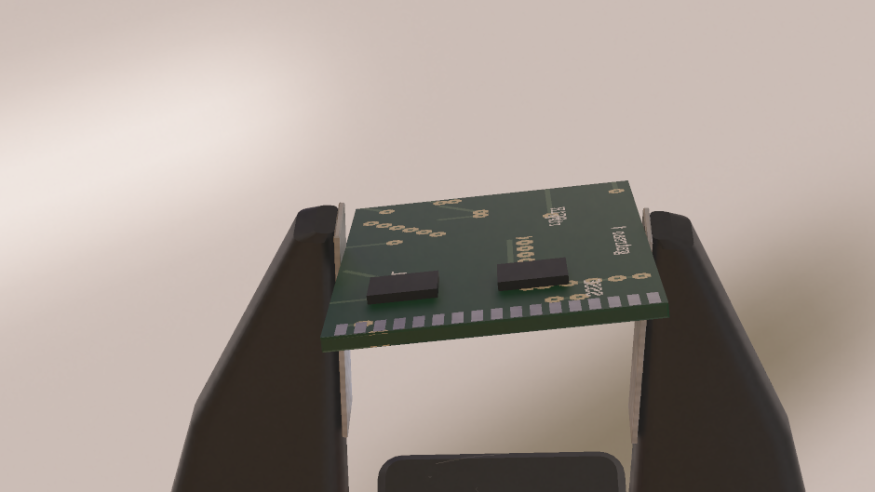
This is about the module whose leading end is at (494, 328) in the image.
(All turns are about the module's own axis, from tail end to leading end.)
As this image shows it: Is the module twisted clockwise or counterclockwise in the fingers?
Counterclockwise
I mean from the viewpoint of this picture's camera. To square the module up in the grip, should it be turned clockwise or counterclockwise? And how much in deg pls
7° clockwise
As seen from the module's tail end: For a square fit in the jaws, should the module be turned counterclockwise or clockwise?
Counterclockwise
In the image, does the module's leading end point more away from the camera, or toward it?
Toward
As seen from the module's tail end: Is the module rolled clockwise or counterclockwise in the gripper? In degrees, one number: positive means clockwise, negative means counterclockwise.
+7
